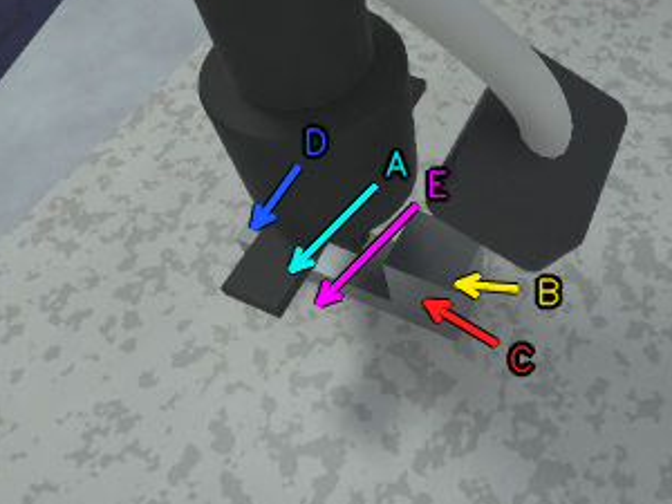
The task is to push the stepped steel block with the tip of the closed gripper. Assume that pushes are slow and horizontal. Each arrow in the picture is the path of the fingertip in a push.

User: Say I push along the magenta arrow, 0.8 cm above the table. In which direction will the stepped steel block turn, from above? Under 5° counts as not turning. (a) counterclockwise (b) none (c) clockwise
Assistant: a
